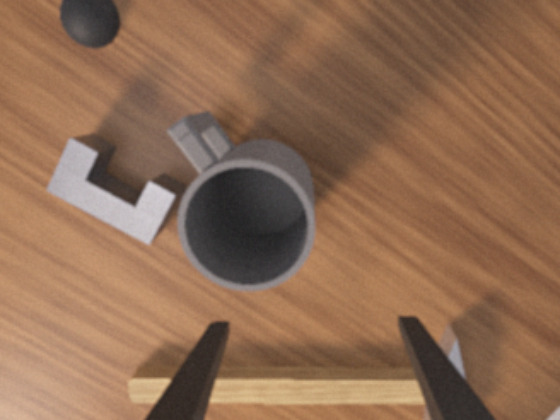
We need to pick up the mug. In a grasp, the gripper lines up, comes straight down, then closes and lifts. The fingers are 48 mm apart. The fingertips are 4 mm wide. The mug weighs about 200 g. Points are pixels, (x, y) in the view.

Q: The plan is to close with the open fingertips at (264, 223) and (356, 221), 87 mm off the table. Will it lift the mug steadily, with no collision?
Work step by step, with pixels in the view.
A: Way in: clear.
The fingers overlap it by 7 mm from their tips.
Width at the pads: 3 mm
Once gripped, the pads press on it head-on.
Weight: about 200 g
Center of mass: (251, 195), 37 mm horizontally from the middle of where it's gripped
The pads can hold that.
Answer: Yes.
